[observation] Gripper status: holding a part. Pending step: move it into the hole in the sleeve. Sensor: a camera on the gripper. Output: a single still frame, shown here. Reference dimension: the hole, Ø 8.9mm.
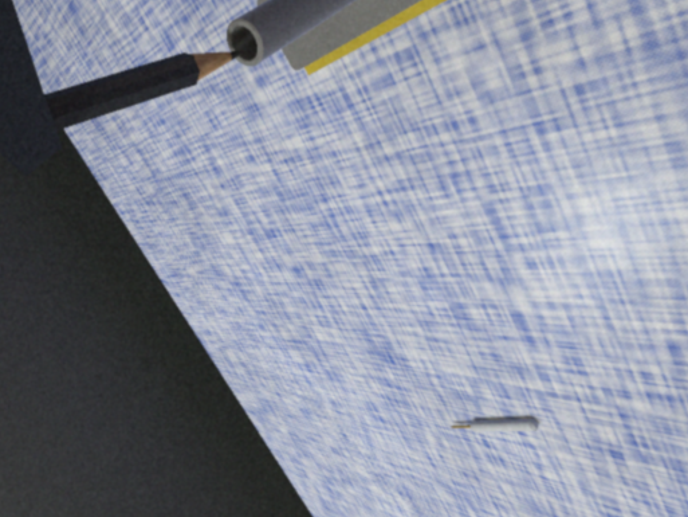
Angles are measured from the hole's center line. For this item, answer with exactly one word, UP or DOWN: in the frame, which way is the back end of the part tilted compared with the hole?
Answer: UP

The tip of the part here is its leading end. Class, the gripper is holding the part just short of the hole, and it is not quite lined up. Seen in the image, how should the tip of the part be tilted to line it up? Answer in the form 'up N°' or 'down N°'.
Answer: up 12°

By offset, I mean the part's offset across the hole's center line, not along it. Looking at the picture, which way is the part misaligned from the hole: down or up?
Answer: Down

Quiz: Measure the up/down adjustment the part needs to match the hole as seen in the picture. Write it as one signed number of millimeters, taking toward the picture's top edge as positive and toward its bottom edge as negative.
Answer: +2 mm

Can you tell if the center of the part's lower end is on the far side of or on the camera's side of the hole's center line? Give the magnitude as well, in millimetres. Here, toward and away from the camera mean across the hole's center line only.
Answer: 2 mm to the far side

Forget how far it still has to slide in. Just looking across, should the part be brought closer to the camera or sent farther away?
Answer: closer

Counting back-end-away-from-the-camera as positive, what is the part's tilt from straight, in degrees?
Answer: 6 degrees
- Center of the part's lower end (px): [240, 52]
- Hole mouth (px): [243, 43]
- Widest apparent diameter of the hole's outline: 36 px
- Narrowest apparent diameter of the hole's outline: 24 px
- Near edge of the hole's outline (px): [253, 37]
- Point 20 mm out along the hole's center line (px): [187, 78]

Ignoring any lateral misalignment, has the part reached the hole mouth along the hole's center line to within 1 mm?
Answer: Yes
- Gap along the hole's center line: 0 mm
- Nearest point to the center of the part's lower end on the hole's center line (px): [242, 44]
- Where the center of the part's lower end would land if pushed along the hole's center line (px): [241, 52]
